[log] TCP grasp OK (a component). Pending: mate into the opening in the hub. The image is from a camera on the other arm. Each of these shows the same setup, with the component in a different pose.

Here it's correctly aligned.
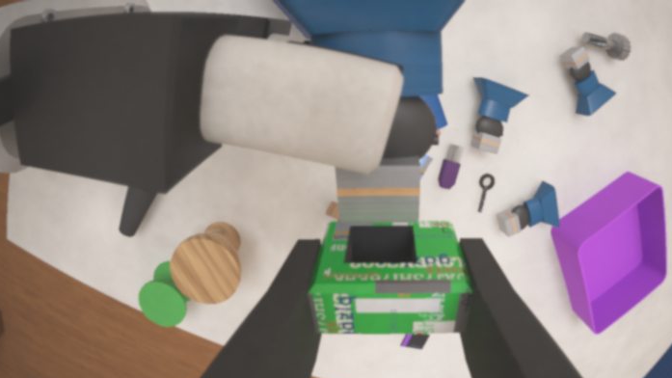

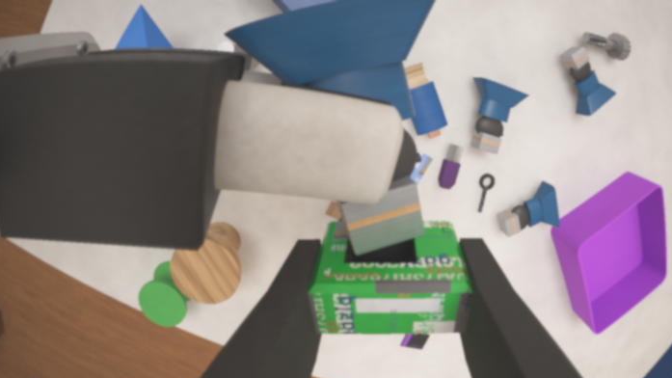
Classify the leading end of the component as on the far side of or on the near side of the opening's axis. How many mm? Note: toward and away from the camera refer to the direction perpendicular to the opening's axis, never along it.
2.2 mm to the far side
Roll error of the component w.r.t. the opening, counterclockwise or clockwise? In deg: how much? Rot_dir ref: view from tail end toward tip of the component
16° counterclockwise
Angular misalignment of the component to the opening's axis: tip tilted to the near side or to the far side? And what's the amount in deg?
4° to the near side
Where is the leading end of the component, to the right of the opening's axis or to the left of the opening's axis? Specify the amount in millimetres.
0.3 mm right
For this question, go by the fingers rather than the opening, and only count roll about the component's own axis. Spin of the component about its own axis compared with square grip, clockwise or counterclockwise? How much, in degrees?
0°
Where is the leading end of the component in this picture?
[381, 230]

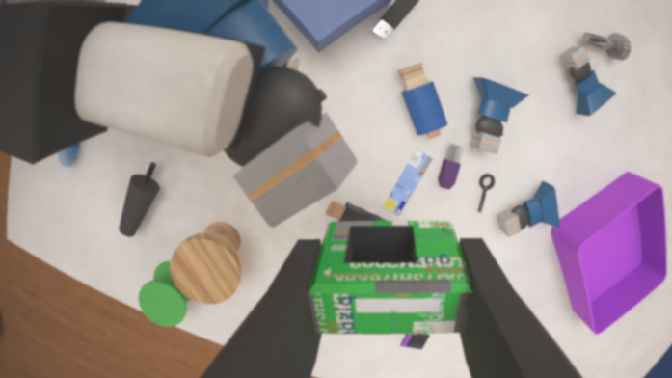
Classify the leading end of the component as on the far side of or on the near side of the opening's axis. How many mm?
7.5 mm to the near side
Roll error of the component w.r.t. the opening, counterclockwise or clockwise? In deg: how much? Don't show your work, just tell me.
7° clockwise
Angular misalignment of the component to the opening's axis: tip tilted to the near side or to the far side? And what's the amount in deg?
12° to the near side
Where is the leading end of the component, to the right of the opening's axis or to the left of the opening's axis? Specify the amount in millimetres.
15.1 mm left
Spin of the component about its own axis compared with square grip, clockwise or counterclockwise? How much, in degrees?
7° clockwise
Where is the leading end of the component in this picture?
[316, 193]

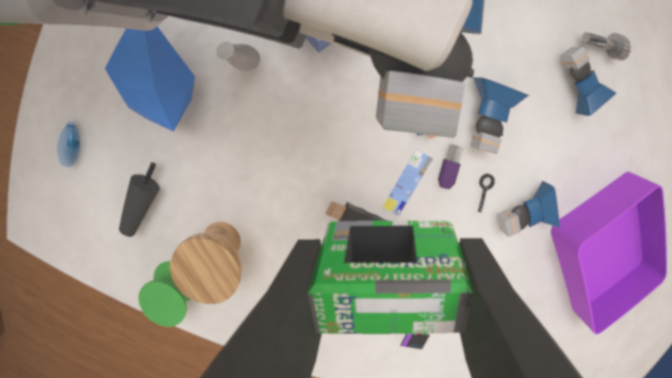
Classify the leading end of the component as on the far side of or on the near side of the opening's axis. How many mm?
12.7 mm to the far side
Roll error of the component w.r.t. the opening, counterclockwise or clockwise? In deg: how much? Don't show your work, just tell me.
7° counterclockwise
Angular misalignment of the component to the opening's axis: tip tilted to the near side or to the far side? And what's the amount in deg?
6° to the near side
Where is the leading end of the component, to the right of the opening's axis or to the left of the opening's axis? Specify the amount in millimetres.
8.7 mm right
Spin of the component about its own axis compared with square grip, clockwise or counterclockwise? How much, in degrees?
0°
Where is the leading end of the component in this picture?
[412, 128]

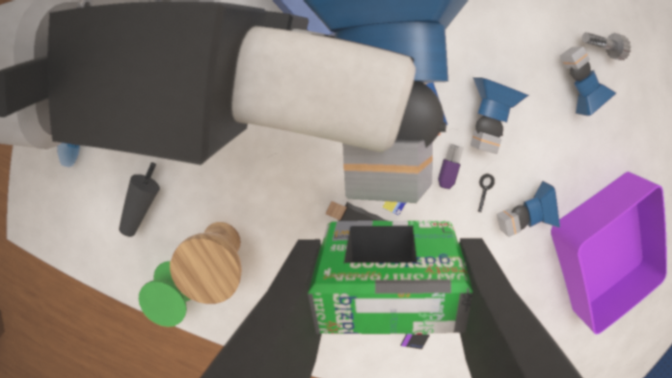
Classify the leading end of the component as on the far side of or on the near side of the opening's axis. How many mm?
4.7 mm to the far side
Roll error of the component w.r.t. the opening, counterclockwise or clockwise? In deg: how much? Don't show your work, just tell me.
17° clockwise
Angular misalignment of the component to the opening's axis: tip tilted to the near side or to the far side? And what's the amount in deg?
10° to the near side
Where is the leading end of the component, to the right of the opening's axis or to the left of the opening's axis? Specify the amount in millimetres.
3.1 mm right
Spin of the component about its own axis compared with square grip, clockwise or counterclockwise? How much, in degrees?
17° clockwise
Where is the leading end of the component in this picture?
[391, 192]

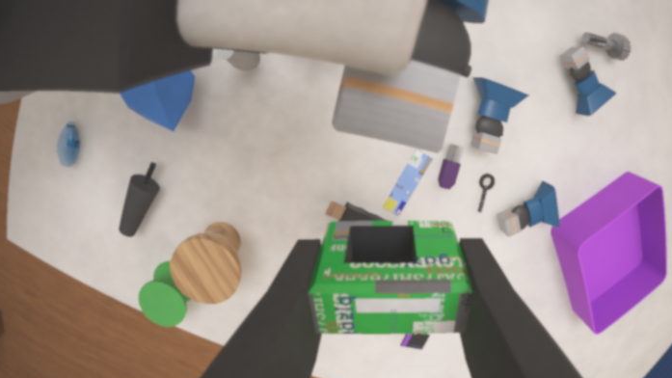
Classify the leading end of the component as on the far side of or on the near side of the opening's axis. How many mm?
15.2 mm to the near side
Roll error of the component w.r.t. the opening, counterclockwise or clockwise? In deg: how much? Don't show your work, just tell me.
9° counterclockwise
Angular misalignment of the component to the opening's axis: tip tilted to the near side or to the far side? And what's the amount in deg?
14° to the near side
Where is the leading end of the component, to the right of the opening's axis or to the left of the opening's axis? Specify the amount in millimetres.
0.4 mm right
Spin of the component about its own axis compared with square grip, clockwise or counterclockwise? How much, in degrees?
13° counterclockwise
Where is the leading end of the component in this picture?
[380, 138]

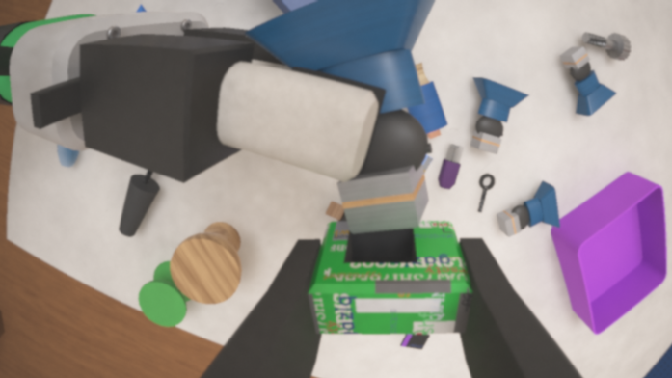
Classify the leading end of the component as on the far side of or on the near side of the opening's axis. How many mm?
5.1 mm to the far side
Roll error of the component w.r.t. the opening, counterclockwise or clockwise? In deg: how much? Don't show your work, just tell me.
13° clockwise
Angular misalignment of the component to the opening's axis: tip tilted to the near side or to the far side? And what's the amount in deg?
9° to the near side
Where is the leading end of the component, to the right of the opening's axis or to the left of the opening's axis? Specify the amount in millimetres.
3.3 mm right
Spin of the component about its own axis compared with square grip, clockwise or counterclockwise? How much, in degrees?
0°
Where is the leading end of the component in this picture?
[392, 217]

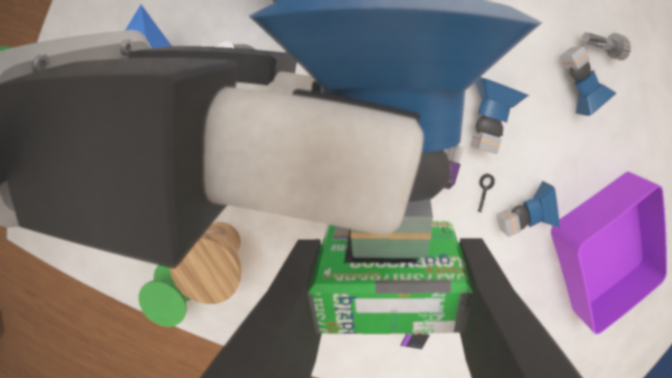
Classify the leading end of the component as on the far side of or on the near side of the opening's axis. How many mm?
0.2 mm to the near side
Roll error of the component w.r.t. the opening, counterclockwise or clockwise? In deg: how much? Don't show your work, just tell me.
0°
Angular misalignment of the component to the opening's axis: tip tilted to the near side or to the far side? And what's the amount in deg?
13° to the far side
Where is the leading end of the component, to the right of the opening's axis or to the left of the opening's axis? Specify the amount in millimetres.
2.5 mm right
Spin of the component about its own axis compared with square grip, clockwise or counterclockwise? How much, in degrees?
0°
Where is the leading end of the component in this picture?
[390, 233]
